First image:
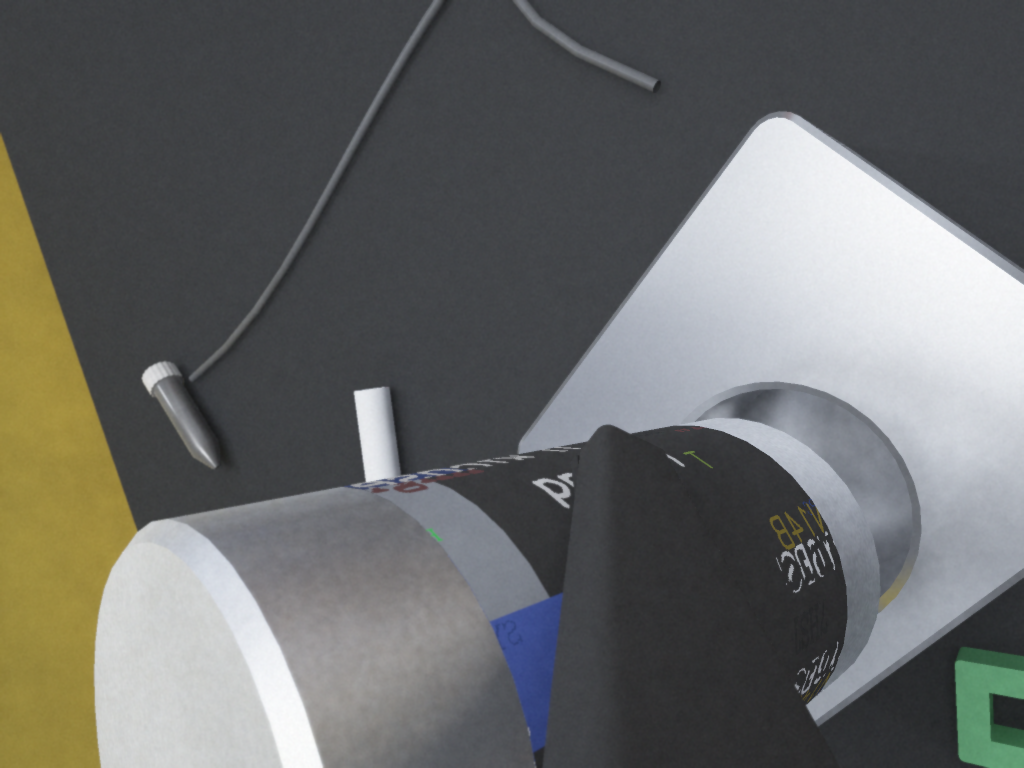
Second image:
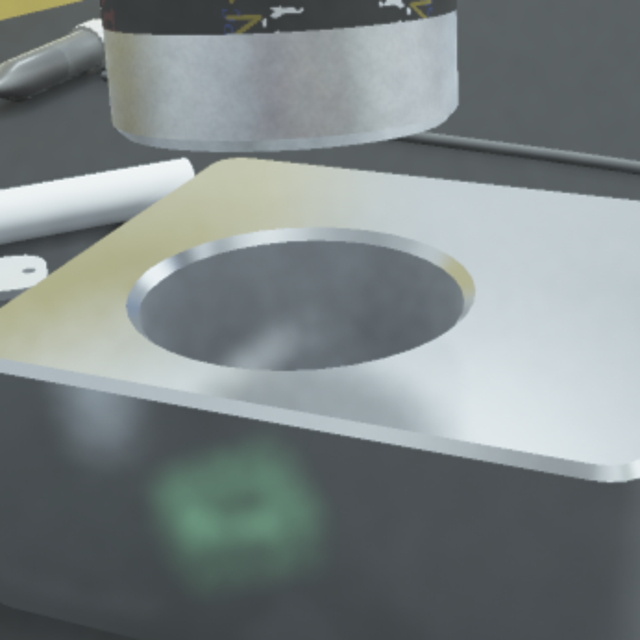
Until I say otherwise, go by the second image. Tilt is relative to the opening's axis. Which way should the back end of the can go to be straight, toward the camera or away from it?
Toward the camera, by 9°.
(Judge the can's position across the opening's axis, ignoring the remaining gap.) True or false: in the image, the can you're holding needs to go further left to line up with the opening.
False
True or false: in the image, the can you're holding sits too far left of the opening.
True
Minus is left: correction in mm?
1.0 mm
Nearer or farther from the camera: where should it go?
farther
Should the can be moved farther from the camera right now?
Yes
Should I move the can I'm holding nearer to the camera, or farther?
I should move it farther.
